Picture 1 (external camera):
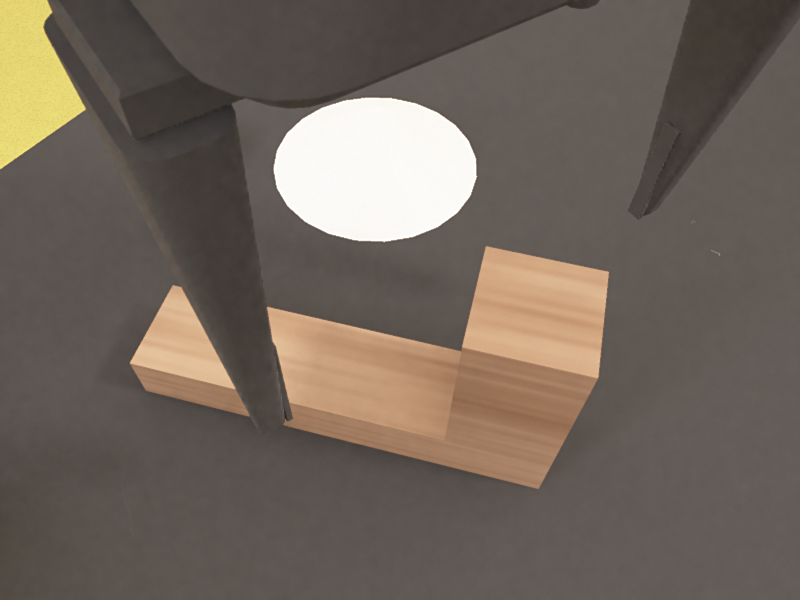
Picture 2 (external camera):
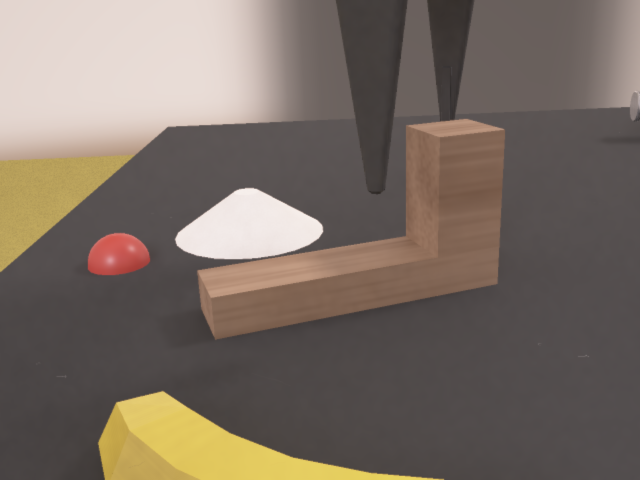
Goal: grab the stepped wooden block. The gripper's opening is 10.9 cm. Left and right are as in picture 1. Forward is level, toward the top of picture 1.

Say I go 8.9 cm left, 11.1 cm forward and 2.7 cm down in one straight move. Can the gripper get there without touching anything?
Yes
